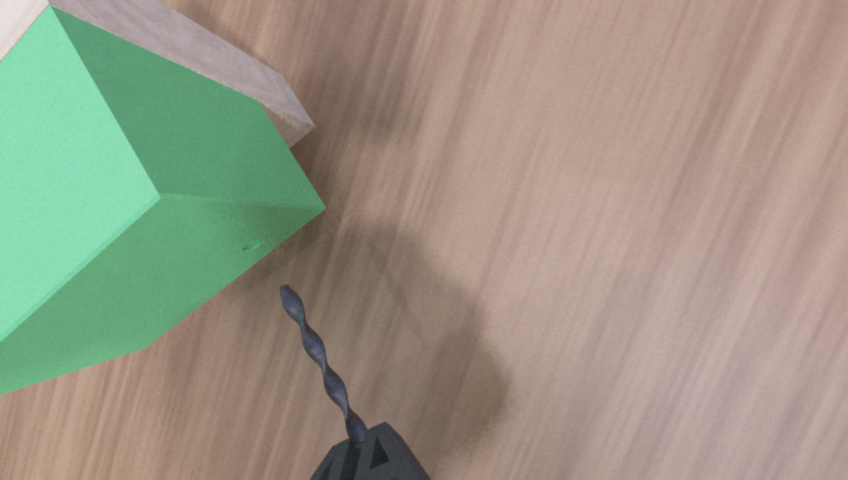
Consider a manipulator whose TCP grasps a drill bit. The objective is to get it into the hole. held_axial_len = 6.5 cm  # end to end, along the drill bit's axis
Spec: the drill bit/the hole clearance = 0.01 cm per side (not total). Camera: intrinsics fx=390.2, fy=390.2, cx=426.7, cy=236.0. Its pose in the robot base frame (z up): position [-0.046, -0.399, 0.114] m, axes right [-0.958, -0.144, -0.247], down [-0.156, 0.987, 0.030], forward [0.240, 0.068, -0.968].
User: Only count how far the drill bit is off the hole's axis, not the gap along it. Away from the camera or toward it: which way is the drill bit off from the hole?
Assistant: away
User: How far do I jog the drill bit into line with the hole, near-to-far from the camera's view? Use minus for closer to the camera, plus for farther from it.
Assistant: -1.7 mm
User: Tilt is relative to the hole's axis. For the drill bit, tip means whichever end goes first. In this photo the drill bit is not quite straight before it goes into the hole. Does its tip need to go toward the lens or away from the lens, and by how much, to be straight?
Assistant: Away from the lens, 2.7°
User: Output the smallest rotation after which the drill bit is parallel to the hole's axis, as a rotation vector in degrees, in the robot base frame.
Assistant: [0, 0, 5]
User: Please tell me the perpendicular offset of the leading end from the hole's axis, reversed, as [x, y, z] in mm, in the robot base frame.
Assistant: [-0.1, -0.1, 2.0]
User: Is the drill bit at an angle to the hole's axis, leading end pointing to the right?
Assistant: yes
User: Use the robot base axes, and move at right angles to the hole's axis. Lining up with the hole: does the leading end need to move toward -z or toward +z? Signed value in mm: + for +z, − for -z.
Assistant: 2.0
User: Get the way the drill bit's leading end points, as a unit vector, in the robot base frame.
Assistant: [0.62, -0.78, 0.00]
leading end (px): [283, 286]
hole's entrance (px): [253, 245]
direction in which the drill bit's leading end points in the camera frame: [-0.48, -0.87, 0.09]
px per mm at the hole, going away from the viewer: 1.5
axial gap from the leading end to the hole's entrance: 10.5 mm
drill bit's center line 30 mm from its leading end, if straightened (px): [358, 410]
